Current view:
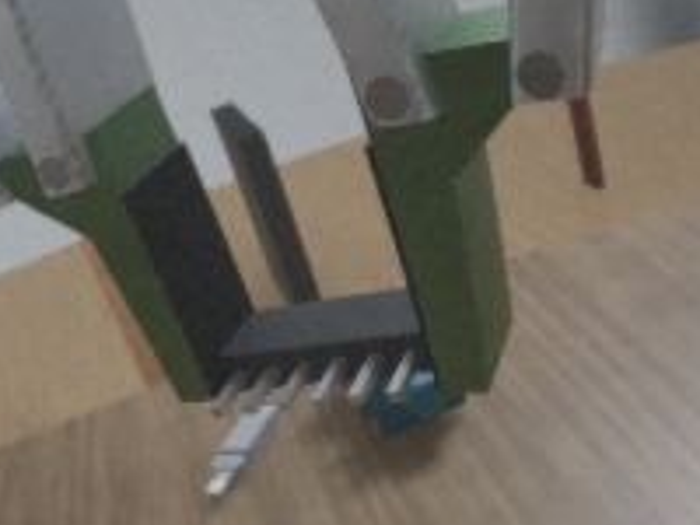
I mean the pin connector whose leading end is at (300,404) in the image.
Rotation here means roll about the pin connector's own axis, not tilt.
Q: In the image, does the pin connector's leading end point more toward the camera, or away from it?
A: Toward
